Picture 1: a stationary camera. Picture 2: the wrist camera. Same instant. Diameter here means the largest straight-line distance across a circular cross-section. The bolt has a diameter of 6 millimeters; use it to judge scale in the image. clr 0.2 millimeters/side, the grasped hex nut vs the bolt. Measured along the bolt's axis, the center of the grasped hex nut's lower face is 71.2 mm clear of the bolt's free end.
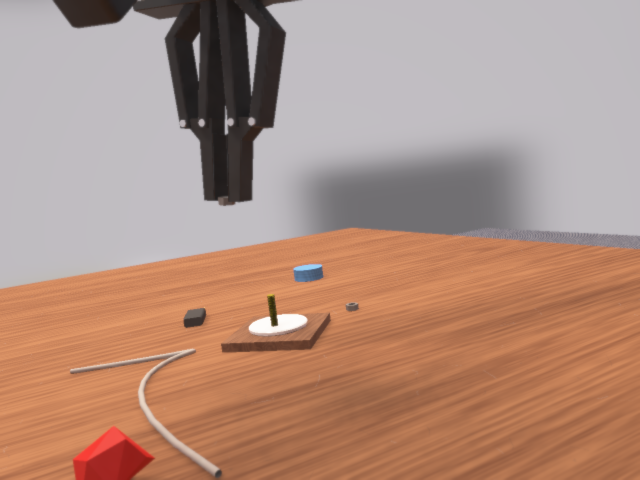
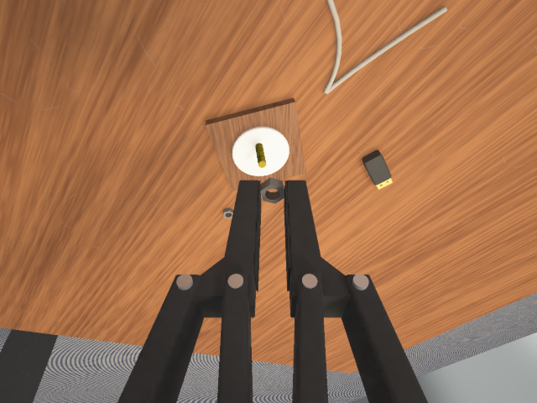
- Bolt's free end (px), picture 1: (270, 294)
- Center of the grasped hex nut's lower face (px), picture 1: (227, 204)
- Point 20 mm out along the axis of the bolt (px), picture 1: (267, 268)
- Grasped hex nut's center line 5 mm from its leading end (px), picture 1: (226, 197)
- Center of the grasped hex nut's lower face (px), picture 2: (272, 186)
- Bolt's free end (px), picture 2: (262, 164)
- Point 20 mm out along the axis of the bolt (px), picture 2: (265, 182)
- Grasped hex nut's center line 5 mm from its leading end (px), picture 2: (272, 194)
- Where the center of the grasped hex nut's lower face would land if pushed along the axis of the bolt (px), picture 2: (257, 110)
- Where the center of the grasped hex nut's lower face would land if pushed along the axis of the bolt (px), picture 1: (242, 310)
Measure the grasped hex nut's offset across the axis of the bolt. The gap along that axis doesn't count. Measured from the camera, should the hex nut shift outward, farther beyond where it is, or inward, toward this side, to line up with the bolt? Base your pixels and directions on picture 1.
Outward
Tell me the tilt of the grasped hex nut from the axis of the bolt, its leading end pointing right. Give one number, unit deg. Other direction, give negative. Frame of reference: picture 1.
-5.8
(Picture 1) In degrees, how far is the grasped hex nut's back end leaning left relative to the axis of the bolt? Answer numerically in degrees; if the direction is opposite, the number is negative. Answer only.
-5.8
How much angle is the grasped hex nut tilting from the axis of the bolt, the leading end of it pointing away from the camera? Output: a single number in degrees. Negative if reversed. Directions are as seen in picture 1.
5.7
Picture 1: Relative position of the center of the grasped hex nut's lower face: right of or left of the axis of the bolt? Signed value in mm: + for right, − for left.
-21
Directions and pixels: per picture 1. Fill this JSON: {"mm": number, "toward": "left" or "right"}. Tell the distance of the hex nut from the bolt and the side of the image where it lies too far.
{"mm": 21, "toward": "left"}
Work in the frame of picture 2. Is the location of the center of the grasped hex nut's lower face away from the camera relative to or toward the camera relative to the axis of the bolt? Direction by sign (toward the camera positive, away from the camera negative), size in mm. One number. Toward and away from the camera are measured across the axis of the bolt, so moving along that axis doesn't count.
41
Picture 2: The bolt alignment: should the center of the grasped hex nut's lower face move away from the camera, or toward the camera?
Away
